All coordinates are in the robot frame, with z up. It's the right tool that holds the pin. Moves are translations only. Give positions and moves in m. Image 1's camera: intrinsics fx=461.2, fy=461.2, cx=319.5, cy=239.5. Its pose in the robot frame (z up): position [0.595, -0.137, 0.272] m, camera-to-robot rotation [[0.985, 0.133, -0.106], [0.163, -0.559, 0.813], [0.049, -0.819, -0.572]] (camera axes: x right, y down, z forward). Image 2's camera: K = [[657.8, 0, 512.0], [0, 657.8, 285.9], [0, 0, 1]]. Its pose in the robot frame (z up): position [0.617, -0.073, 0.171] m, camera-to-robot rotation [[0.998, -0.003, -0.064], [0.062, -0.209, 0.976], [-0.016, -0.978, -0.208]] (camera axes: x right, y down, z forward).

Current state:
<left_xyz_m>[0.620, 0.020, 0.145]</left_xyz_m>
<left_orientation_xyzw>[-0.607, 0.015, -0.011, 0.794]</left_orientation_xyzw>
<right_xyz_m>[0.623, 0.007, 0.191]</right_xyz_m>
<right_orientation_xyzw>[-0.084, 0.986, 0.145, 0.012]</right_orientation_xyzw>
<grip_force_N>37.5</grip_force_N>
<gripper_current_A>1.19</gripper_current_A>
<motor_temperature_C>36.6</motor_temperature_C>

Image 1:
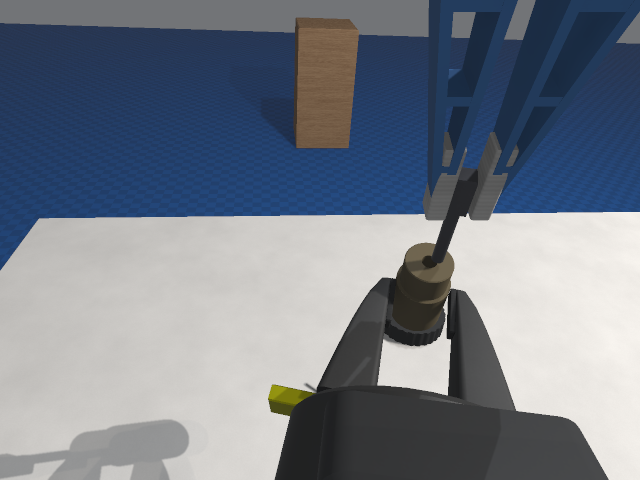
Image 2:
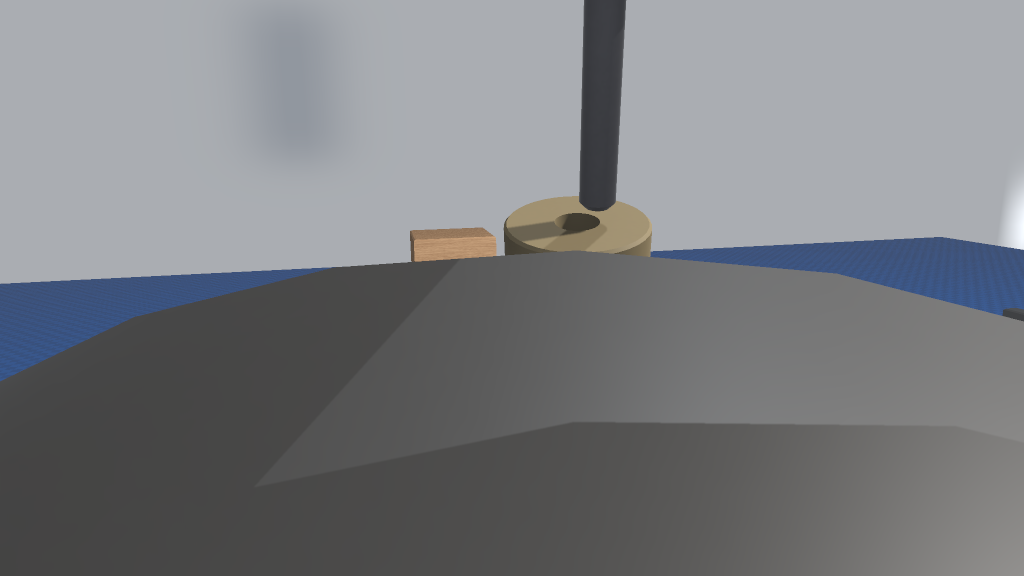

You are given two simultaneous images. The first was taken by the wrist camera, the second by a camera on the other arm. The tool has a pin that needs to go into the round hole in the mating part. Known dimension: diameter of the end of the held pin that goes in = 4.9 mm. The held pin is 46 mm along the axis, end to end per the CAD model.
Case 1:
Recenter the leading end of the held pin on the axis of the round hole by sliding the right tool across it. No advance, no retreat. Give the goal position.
[0.620, 0.007, 0.191]
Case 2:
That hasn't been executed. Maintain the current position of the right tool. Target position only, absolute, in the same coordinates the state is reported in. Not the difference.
[0.623, 0.007, 0.191]
